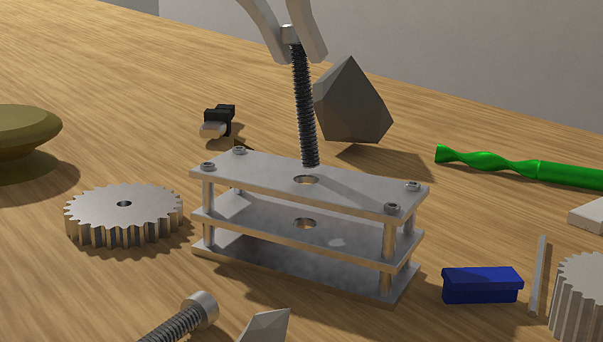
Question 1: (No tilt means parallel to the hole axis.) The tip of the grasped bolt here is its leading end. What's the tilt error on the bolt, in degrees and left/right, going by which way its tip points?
8° right
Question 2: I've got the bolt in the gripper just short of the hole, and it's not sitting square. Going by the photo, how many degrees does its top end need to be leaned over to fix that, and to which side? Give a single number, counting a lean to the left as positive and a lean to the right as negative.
-8°
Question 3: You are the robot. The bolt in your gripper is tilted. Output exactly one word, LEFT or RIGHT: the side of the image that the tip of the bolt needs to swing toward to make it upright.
LEFT
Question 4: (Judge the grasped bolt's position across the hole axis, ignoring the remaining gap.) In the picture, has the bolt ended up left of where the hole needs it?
No
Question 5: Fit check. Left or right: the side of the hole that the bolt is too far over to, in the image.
Right
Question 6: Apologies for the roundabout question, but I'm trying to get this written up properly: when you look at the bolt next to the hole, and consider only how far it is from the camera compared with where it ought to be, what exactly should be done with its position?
Move it closer to the camera
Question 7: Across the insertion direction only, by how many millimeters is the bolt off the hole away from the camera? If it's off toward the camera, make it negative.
+6.2 mm
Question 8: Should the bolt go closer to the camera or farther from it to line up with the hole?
Closer
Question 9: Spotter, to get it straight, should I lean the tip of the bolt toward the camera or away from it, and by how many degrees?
Away from the camera, 7°
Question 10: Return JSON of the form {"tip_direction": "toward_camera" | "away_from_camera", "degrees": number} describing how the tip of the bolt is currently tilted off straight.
{"tip_direction": "toward_camera", "degrees": 7}
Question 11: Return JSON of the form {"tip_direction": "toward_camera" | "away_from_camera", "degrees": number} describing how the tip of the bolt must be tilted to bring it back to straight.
{"tip_direction": "away_from_camera", "degrees": 7}
